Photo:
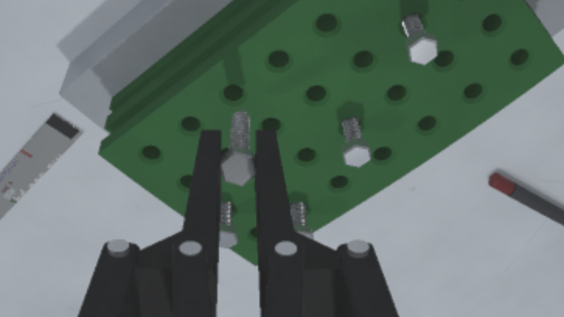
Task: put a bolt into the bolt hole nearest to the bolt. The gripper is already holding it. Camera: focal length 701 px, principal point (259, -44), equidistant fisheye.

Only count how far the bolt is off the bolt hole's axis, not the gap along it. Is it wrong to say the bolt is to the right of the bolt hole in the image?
No

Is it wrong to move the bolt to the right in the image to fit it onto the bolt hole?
Yes

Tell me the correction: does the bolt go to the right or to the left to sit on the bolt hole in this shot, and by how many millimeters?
To the left, 3 millimeters

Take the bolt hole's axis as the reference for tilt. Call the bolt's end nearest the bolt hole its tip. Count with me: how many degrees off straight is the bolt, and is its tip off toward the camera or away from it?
20 degrees, away from the camera.

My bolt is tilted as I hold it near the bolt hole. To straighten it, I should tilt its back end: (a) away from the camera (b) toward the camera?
a
